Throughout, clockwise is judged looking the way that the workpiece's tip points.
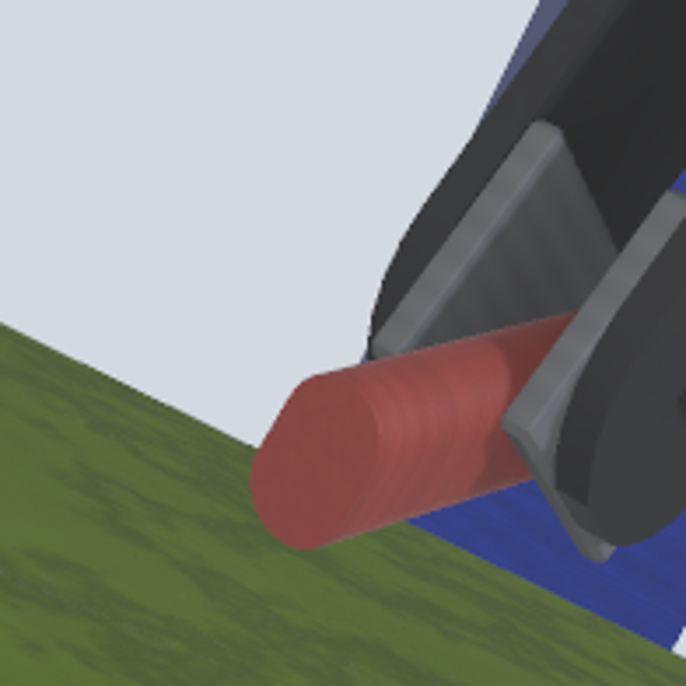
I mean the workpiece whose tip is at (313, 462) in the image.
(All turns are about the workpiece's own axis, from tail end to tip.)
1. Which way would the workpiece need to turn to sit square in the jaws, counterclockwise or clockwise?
Clockwise
